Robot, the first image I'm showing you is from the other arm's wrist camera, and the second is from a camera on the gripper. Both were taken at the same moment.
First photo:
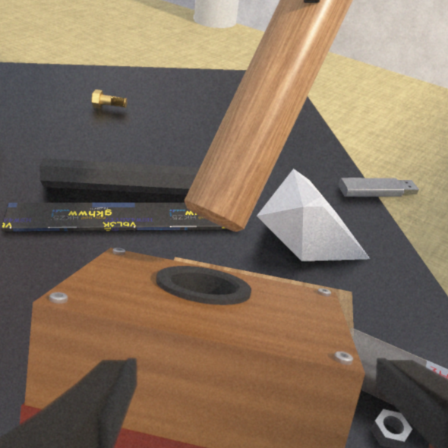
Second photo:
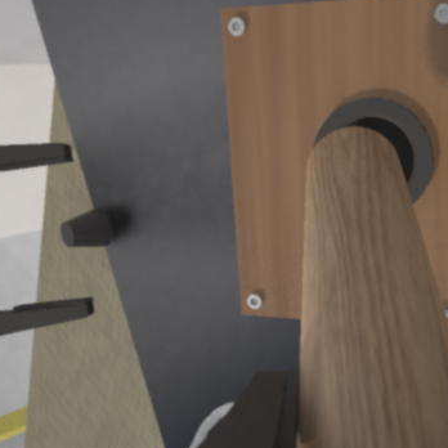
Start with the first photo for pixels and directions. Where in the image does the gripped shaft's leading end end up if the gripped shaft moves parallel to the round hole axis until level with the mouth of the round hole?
(201, 280)

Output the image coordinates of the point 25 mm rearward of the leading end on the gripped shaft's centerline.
(241, 157)

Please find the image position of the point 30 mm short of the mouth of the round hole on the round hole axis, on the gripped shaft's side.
(217, 202)

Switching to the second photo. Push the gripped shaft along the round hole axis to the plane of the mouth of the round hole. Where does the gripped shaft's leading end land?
(371, 156)

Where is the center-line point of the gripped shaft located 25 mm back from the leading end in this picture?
(358, 212)

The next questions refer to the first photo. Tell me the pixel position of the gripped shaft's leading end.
(211, 219)

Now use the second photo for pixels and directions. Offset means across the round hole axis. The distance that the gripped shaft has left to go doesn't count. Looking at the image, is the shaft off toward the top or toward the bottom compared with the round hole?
It's off toward the top of the image.

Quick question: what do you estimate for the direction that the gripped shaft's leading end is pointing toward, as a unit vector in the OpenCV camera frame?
[0.00, -0.48, 0.88]

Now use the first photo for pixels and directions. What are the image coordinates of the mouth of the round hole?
(204, 281)

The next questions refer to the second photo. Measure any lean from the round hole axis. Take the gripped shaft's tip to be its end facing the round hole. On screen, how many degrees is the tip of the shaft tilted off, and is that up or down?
14°, up

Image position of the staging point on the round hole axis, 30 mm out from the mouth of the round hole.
(346, 177)

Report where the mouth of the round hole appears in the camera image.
(370, 160)

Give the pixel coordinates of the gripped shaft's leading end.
(352, 168)
